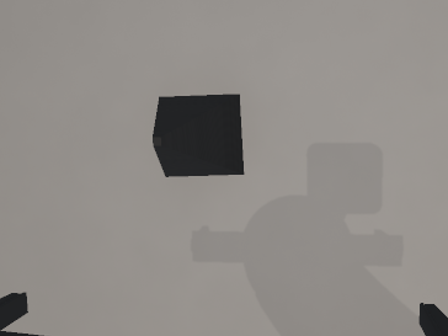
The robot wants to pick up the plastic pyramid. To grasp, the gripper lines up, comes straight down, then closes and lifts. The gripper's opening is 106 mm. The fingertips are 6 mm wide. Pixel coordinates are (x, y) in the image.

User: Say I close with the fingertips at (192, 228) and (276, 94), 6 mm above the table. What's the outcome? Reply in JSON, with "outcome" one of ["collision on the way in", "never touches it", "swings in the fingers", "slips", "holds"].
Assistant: {"outcome": "slips"}
